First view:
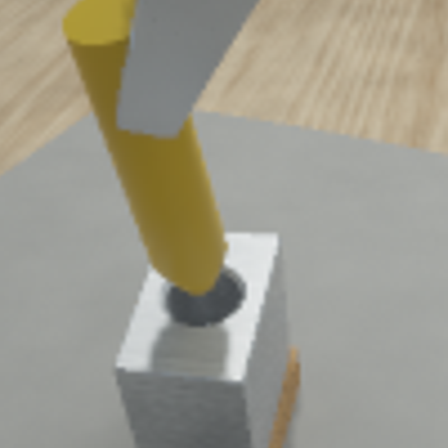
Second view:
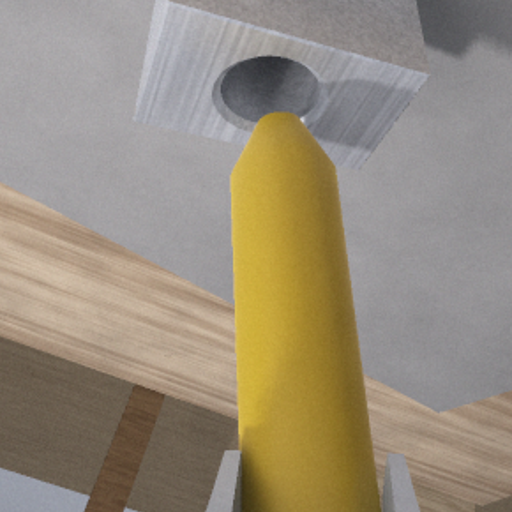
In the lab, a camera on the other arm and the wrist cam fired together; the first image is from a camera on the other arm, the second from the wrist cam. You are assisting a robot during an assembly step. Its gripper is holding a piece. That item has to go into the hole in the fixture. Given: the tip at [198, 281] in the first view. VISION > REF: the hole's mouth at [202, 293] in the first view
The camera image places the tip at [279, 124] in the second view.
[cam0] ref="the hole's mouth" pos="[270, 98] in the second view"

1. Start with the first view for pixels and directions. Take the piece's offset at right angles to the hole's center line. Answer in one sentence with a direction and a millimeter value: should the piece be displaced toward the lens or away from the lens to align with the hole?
It should be displaced 2.2 mm away from the lens.

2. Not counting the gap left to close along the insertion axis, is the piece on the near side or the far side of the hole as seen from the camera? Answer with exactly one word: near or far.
near

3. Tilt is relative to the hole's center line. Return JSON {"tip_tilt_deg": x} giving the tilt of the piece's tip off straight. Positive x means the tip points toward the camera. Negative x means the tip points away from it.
{"tip_tilt_deg": -4}
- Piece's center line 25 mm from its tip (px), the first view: [181, 230]
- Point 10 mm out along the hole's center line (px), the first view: [199, 272]
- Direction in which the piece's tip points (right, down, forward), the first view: [0.13, 0.48, 0.87]
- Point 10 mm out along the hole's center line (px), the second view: [270, 128]
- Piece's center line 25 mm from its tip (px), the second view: [287, 216]
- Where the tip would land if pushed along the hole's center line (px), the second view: [279, 99]
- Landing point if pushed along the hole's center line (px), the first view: [201, 299]
